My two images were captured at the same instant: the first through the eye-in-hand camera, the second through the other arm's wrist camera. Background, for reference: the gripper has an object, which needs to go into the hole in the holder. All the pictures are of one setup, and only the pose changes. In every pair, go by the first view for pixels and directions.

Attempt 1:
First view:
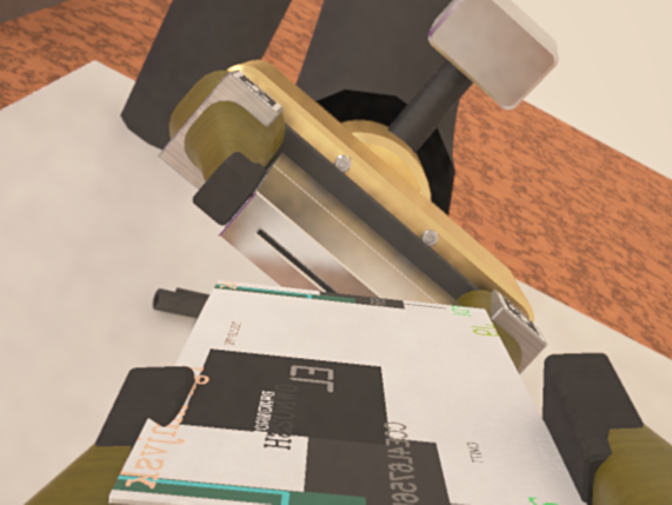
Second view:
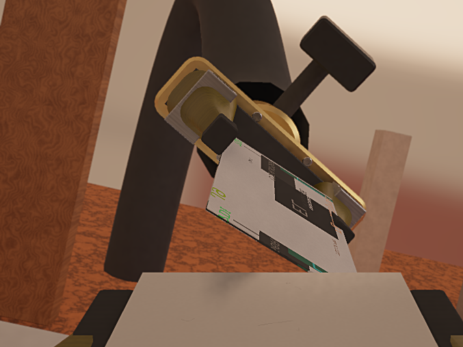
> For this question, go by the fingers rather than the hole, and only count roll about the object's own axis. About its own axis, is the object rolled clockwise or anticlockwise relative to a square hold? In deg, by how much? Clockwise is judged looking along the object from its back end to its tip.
Clockwise, 9°

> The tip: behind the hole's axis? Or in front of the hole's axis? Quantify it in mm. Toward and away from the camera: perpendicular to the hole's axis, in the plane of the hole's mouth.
In front, 6.7 mm

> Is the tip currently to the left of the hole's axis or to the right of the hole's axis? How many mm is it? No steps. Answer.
Left, 0.8 mm

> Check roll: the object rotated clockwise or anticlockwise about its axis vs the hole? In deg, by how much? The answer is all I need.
Anticlockwise, 34°

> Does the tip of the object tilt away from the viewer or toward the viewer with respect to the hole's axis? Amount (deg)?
Away, 1°

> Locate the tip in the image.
(352, 296)

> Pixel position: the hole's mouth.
(355, 313)

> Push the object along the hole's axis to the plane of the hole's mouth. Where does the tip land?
(353, 282)

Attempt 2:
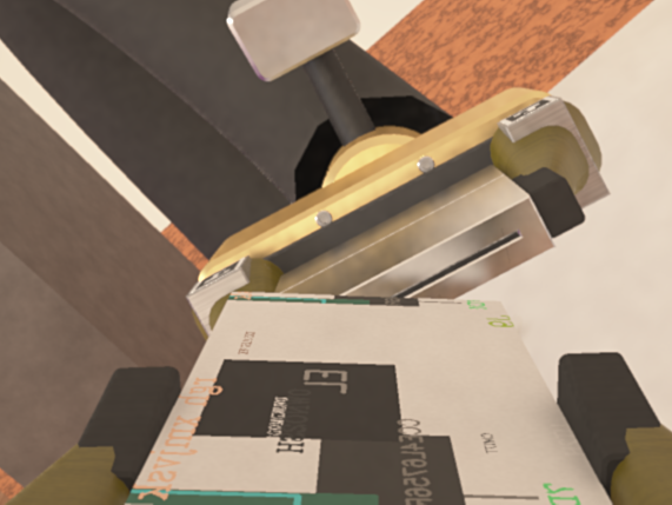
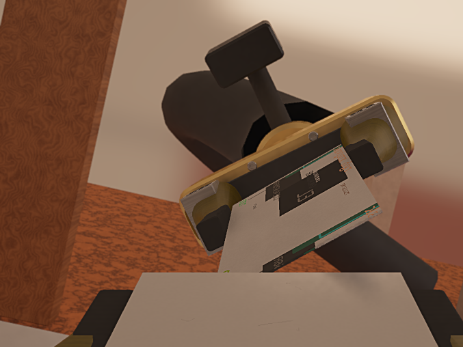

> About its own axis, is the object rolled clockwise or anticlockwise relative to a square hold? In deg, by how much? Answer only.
Clockwise, 4°

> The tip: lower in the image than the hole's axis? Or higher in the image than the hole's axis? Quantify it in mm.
Higher, 1.7 mm

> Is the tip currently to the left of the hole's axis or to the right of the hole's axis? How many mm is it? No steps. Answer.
Left, 8.2 mm

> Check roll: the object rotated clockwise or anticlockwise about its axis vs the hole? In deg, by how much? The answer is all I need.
Clockwise, 31°

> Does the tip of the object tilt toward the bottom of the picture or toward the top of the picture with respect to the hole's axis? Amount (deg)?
Up, 1°

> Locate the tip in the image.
(367, 298)

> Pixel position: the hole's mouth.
(405, 294)

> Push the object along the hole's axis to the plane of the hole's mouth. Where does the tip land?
(367, 286)

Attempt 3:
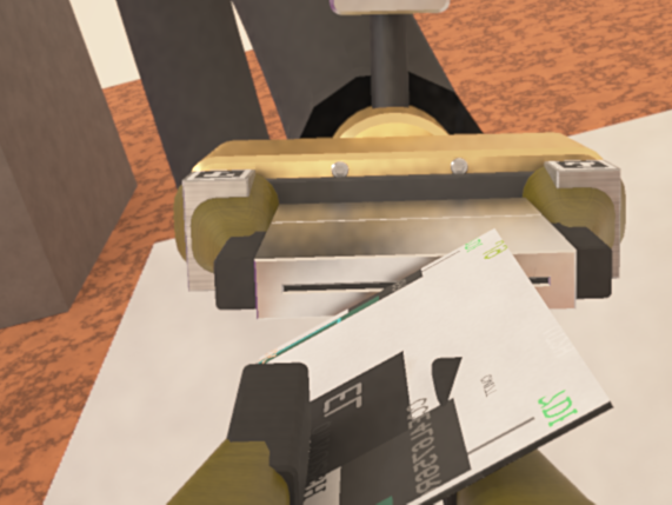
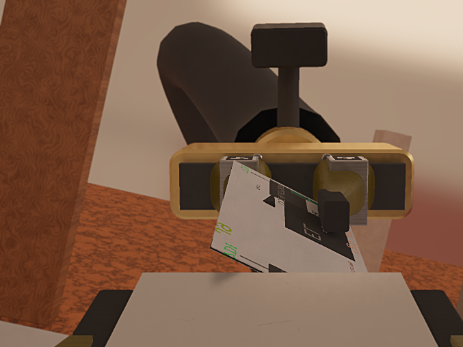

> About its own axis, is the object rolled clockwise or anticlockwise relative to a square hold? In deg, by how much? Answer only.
Anticlockwise, 28°

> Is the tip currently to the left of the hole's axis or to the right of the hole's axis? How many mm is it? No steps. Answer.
Left, 8.1 mm

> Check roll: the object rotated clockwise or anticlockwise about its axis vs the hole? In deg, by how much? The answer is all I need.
Anticlockwise, 28°

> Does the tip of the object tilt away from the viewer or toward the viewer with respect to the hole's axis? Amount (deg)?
0°

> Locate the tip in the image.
(377, 294)

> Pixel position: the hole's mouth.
(416, 285)

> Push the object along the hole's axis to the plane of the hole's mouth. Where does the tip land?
(377, 290)

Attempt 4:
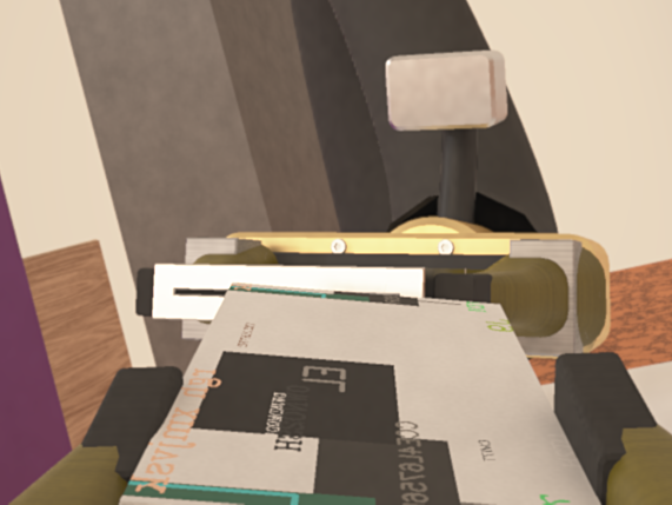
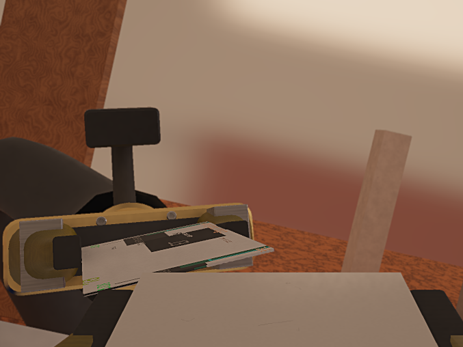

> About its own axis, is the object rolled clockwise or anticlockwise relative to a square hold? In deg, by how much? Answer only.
Clockwise, 7°

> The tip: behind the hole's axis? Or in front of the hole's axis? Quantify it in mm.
In front, 24.3 mm

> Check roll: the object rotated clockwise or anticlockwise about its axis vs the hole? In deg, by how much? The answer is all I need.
Clockwise, 7°

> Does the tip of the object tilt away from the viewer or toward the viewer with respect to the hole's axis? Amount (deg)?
Away, 20°

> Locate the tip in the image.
(366, 295)

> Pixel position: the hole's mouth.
(281, 294)

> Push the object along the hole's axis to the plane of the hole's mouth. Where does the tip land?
(385, 294)
